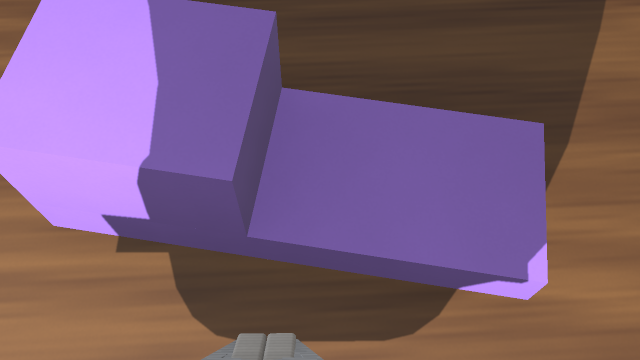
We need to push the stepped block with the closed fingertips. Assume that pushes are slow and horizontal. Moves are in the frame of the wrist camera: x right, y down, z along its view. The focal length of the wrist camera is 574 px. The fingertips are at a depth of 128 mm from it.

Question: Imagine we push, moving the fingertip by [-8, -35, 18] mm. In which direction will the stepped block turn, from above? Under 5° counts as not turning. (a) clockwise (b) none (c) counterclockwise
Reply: b
